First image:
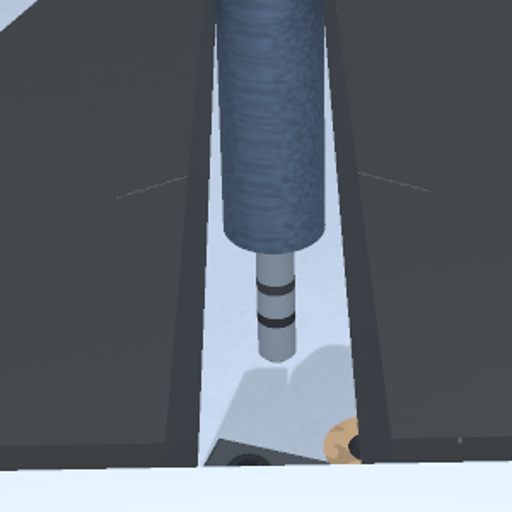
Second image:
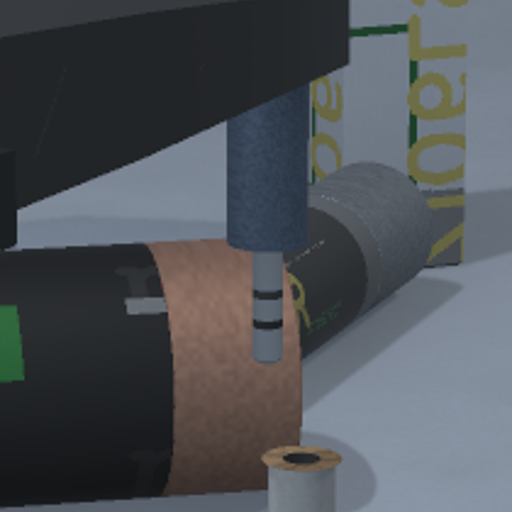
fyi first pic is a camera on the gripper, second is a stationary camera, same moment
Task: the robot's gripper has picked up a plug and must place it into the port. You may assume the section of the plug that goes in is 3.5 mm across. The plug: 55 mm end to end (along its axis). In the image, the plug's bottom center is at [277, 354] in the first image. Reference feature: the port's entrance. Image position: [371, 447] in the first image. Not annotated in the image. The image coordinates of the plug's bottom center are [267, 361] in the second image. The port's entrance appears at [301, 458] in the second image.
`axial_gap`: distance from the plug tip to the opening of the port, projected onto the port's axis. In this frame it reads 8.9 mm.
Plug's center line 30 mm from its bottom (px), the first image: [270, 66]
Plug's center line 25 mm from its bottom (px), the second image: [267, 147]
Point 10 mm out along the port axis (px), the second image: [302, 373]
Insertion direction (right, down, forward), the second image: [0.01, 0.97, 0.23]
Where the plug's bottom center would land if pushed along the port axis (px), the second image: [267, 436]
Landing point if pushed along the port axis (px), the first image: [279, 432]
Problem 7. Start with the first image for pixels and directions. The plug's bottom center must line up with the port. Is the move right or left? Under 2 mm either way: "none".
Right
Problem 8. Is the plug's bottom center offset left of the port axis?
Yes
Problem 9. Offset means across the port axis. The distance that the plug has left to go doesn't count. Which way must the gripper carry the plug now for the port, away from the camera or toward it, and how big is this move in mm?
Toward the camera, 2.1 mm.
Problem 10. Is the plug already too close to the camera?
No
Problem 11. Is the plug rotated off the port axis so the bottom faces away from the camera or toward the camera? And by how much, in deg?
0 degrees
